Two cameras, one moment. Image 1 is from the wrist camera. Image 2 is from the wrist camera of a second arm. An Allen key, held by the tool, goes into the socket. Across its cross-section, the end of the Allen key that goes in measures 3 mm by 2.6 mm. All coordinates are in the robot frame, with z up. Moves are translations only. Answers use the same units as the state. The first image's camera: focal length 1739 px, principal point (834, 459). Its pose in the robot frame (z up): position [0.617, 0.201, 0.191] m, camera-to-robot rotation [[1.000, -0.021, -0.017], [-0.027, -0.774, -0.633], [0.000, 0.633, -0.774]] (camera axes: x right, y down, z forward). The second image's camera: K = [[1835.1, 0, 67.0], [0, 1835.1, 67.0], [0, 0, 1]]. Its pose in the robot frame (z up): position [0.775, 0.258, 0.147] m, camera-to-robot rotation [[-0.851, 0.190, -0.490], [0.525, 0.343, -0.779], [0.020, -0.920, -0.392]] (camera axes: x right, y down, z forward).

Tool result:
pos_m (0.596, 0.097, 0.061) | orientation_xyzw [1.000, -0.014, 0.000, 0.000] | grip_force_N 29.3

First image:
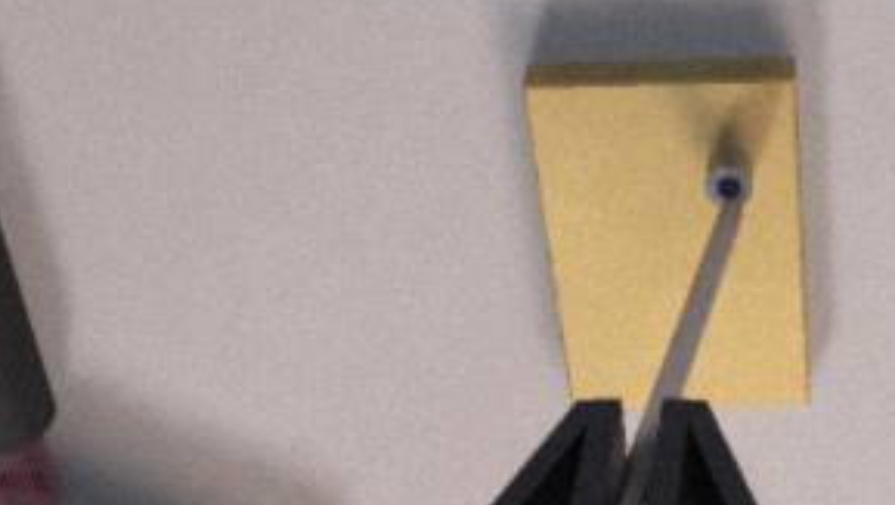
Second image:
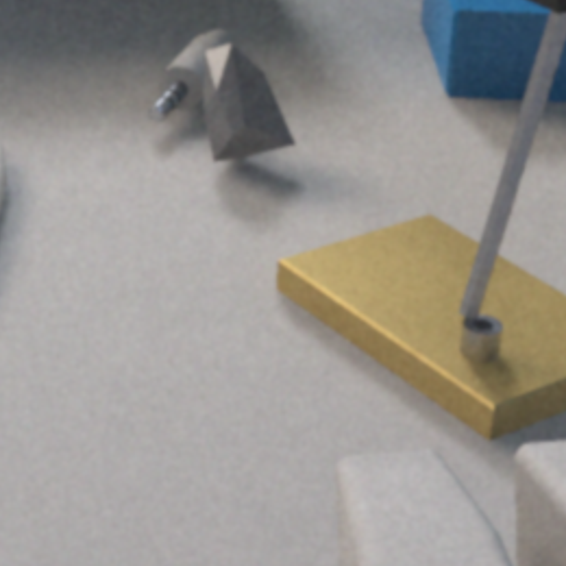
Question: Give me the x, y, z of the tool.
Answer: (0.596, 0.097, 0.061)
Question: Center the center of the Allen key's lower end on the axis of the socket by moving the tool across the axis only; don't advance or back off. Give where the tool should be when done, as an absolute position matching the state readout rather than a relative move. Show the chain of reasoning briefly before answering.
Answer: Now at (0.596, 0.097, 0.061)
Move by (0.000, 0.003, 0.000)
x: 0.596 + 0.000 = 0.596
y: 0.097 + 0.003 = 0.100
z: 0.061 + 0.000 = 0.061
Answer: (0.596, 0.100, 0.061)
